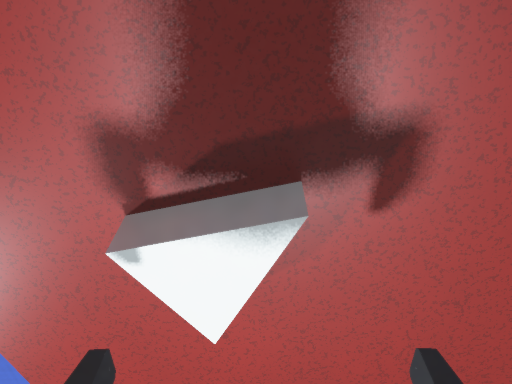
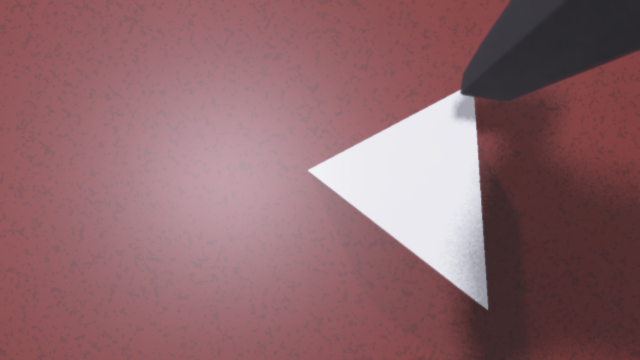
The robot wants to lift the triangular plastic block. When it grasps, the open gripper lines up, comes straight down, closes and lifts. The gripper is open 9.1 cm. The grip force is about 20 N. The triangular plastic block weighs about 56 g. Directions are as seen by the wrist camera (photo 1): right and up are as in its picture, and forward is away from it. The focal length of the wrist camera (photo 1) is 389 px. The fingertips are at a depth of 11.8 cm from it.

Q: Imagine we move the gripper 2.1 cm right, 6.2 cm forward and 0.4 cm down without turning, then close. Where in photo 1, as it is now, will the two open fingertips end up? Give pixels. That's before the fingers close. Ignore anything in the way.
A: (208, 310) and (405, 309)

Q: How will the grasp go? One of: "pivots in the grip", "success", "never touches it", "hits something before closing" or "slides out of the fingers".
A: hits something before closing

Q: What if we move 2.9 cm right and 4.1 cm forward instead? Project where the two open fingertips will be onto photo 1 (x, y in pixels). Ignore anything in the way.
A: (221, 316) and (444, 316)
